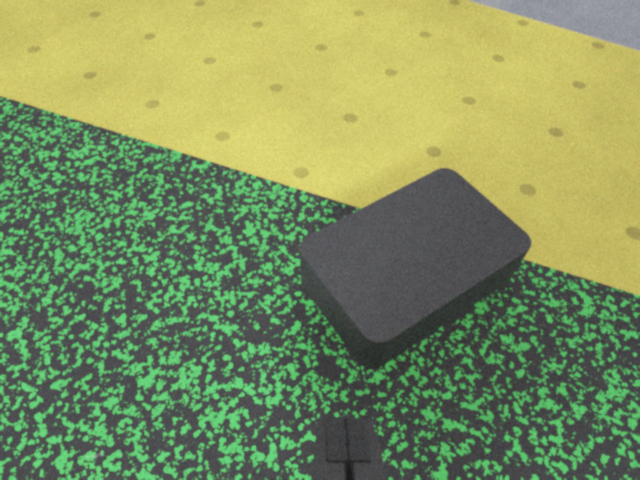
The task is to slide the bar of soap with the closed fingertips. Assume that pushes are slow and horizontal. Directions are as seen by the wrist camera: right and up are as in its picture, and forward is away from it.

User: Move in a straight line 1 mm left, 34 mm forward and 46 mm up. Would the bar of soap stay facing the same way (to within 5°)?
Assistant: No.

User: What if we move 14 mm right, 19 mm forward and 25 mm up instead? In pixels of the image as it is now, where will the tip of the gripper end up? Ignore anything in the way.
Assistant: [378, 345]

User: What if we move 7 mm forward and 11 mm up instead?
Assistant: [343, 393]
